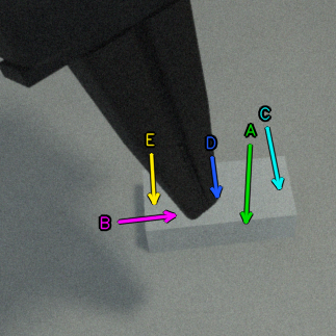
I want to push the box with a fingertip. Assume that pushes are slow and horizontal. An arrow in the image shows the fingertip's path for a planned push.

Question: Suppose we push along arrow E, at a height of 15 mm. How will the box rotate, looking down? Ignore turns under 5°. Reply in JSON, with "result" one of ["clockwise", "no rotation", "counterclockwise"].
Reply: {"result": "counterclockwise"}
